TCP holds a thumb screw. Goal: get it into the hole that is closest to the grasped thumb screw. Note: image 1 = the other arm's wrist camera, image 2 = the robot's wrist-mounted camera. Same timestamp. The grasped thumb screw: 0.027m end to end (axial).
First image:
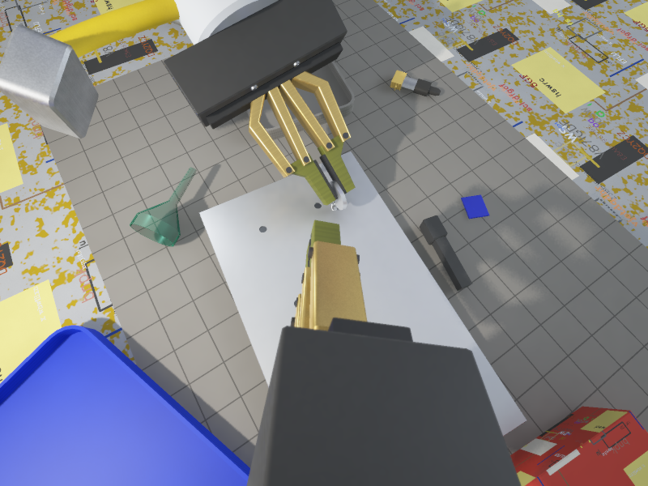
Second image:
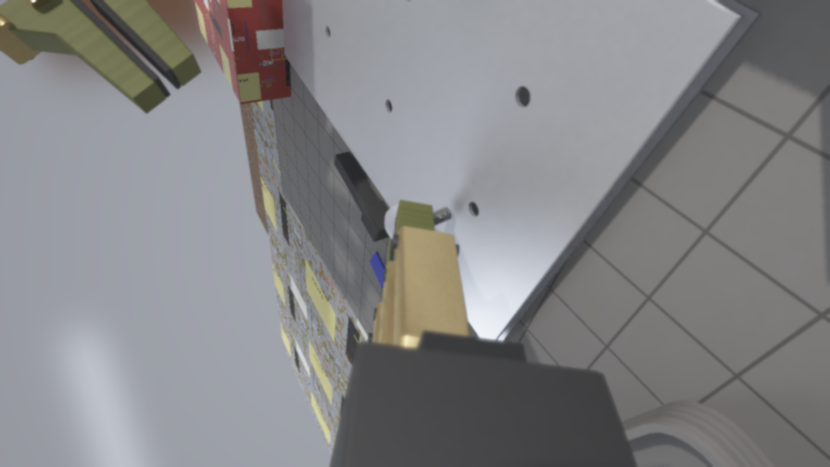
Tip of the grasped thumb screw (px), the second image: [448, 212]
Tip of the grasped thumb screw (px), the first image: [334, 207]
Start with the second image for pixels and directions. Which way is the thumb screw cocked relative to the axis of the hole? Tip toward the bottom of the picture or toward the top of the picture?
Up
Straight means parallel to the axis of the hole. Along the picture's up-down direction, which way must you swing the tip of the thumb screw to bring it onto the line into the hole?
Downward
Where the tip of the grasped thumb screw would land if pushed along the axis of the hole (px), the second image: [452, 211]
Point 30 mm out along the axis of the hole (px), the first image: [317, 186]
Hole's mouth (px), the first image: [317, 205]
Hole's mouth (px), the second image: [473, 209]
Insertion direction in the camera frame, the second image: [0.84, -0.29, 0.45]
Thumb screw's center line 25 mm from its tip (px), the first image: [338, 190]
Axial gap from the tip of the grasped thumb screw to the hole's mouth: 2.3 mm
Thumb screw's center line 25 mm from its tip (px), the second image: [396, 235]
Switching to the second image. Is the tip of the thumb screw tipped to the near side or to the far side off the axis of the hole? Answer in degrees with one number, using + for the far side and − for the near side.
-5
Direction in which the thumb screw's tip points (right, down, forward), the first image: [-0.11, 0.45, 0.88]
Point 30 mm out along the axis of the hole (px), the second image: [408, 231]
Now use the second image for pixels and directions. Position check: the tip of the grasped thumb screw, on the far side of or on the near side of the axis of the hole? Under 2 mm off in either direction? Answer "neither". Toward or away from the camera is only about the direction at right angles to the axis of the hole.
Far side
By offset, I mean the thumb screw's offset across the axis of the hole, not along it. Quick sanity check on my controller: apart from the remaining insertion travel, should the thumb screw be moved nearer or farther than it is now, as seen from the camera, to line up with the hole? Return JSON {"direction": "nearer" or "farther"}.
{"direction": "nearer"}
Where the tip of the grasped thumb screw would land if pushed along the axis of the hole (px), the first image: [334, 209]
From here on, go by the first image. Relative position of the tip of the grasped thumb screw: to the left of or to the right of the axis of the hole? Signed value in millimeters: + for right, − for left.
14.1
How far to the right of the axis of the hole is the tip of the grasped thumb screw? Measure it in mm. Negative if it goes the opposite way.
14.1
